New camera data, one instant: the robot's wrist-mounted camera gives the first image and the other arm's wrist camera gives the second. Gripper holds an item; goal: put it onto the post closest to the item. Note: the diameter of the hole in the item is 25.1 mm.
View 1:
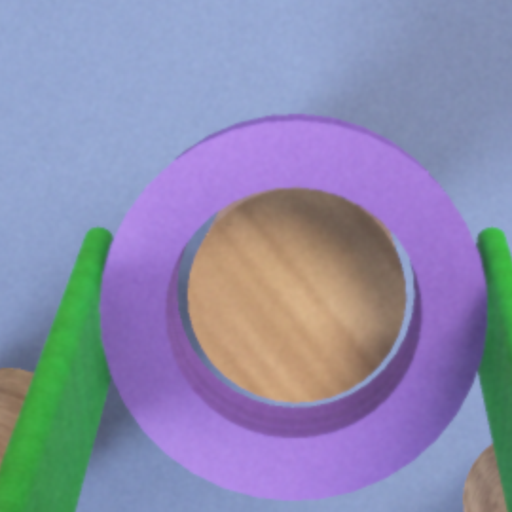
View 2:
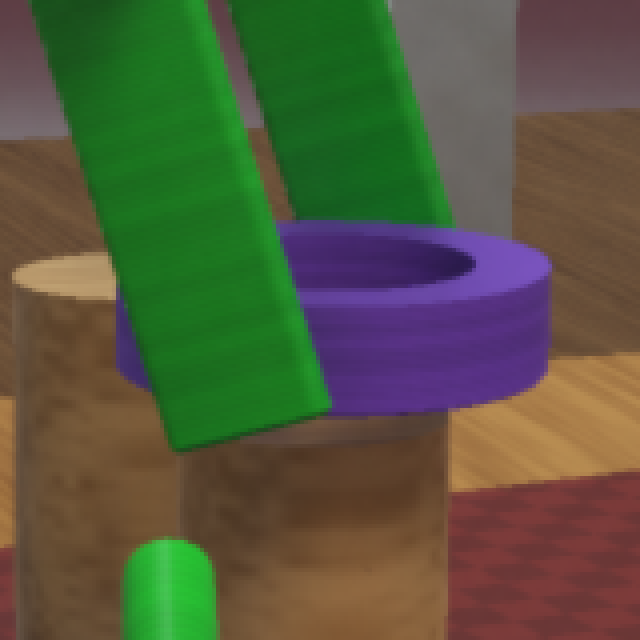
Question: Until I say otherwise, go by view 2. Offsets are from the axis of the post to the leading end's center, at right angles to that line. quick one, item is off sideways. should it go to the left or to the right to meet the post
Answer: to the left
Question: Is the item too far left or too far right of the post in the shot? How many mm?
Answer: Right, 1.4 mm
